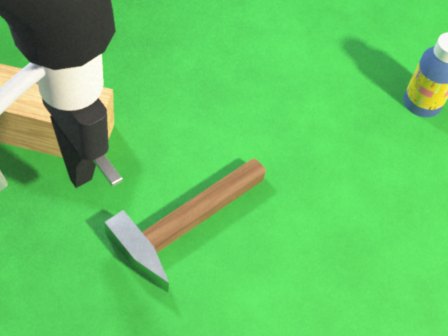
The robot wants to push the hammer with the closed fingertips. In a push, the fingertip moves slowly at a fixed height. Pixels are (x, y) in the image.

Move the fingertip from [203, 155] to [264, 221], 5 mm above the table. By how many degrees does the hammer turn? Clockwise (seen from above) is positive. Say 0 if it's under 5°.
31
